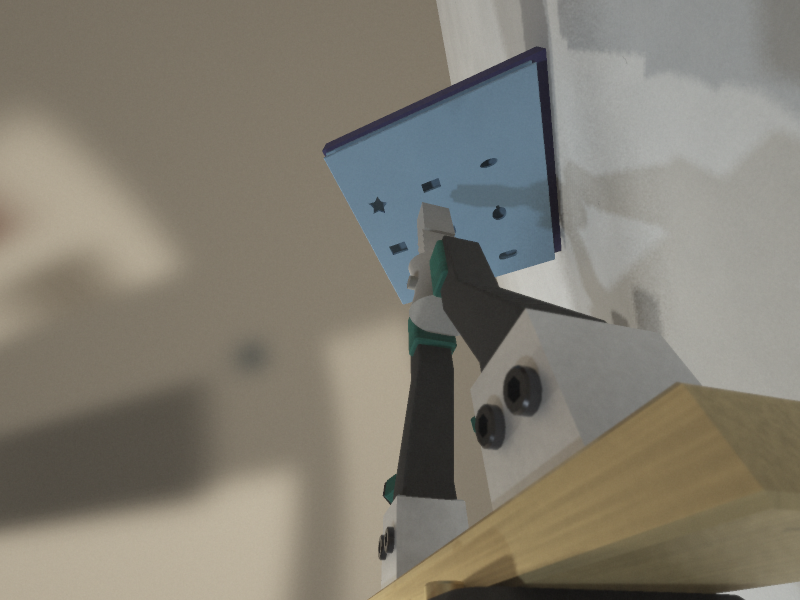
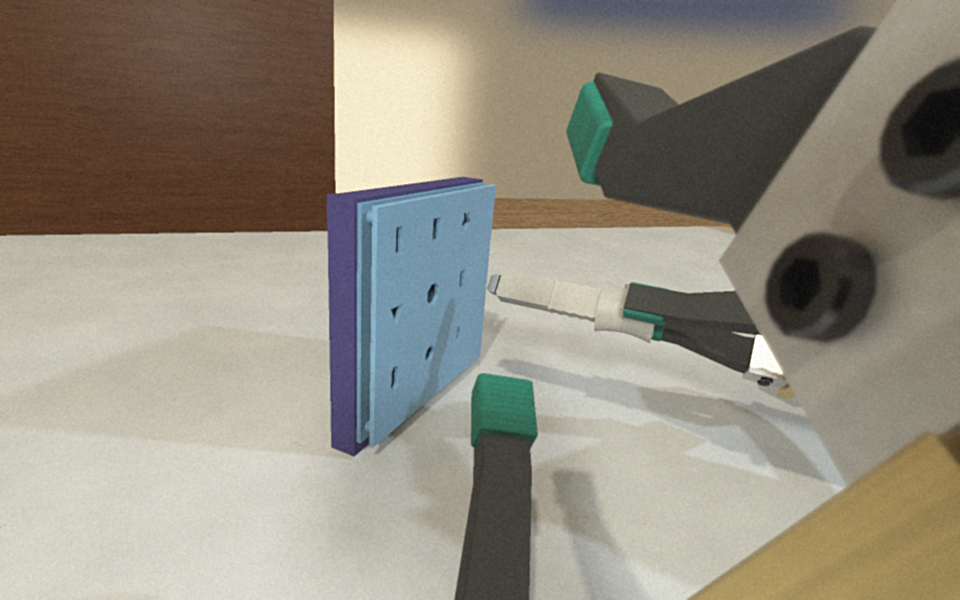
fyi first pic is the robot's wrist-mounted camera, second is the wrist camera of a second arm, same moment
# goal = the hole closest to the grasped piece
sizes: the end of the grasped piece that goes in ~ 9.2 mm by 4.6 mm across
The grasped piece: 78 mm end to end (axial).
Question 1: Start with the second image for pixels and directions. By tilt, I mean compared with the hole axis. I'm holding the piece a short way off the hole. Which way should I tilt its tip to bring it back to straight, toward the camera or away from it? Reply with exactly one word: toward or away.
away

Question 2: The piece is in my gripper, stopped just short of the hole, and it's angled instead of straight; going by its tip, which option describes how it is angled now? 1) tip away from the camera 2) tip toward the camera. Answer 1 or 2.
2

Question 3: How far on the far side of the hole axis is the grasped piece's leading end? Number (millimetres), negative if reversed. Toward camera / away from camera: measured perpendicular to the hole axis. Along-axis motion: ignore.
-5

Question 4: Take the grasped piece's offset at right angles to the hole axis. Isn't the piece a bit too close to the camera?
Yes

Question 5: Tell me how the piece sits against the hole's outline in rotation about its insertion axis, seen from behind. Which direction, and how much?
Clockwise, 35 degrees

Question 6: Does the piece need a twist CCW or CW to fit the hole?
It needs a 35° twist CCW.

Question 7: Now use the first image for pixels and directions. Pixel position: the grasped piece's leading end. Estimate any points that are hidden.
[431, 208]

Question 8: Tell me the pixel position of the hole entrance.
[431, 185]

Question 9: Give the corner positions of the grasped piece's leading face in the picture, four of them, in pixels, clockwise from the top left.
[426, 203], [439, 207], [437, 213], [424, 210]

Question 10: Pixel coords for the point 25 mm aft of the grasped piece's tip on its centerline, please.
[435, 232]

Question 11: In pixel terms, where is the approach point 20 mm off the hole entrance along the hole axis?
[434, 202]

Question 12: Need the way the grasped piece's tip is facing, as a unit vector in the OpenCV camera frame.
[0.02, -0.64, 0.77]

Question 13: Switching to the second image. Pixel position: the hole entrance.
[462, 279]

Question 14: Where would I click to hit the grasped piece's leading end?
[489, 283]

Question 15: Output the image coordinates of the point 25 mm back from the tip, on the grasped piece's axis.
[538, 293]

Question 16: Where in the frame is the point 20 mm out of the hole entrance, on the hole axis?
[498, 287]

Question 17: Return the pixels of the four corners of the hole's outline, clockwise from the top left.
[460, 271], [464, 269], [463, 286], [459, 289]

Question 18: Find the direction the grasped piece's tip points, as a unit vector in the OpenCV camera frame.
[-0.92, -0.20, 0.34]

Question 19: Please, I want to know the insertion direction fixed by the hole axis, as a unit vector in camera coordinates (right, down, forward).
[-0.90, -0.21, 0.38]

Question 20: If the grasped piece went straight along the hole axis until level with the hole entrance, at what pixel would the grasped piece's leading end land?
[458, 276]

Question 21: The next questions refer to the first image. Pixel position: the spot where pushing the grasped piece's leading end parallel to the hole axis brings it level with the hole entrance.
[429, 194]
